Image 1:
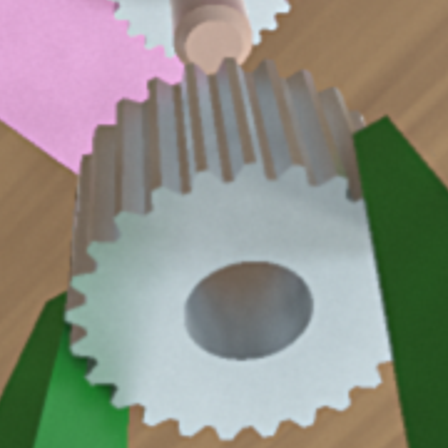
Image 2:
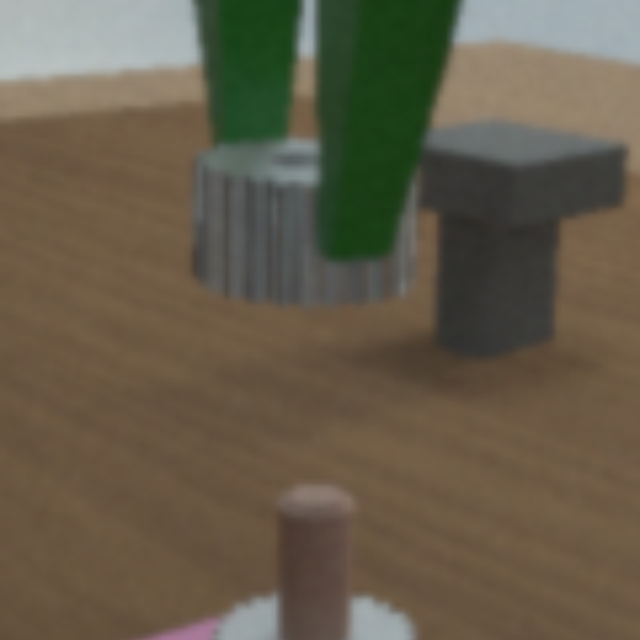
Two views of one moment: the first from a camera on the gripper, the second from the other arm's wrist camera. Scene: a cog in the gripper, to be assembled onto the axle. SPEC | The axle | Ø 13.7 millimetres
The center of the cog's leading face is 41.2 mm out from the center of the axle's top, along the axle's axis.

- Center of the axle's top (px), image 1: (214, 46)
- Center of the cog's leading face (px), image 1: (229, 188)
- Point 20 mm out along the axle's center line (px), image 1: (225, 111)
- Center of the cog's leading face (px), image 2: (305, 277)
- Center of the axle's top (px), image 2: (316, 494)
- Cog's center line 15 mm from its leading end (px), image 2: (306, 193)
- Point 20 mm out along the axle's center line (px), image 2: (317, 390)
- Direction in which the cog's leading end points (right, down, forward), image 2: [-0.05, 0.95, 0.31]
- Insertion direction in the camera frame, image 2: [-0.04, 0.95, 0.31]
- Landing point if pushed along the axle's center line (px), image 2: (302, 496)
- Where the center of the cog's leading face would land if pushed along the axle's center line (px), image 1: (204, 34)
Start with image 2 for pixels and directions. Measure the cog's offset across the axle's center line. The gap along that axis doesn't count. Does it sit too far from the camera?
No.
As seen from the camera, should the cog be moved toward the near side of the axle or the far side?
far
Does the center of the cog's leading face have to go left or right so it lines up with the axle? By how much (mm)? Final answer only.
2.4 mm right
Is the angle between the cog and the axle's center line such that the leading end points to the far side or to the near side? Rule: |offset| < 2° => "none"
none
